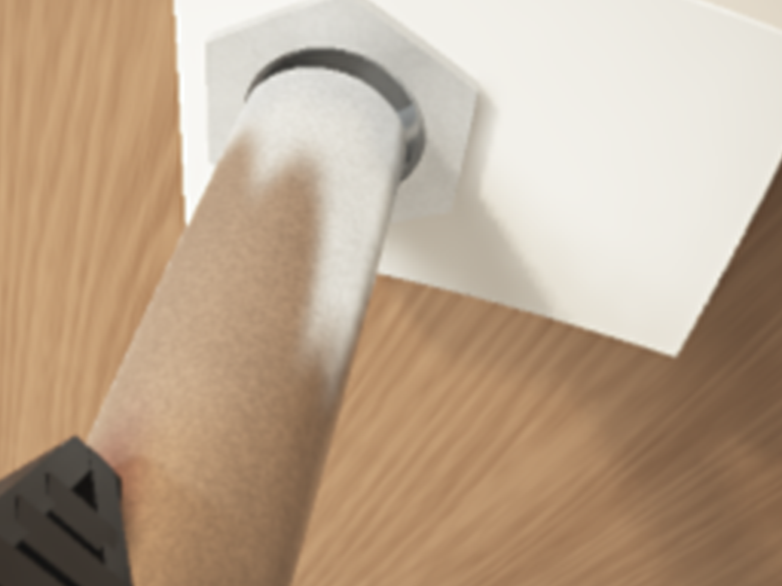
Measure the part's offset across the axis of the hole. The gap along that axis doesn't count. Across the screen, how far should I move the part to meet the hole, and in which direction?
0.9 mm to the right

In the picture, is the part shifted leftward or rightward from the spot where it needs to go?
It's shifted leftward.

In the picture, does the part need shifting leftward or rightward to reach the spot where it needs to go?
It needs shifting rightward.
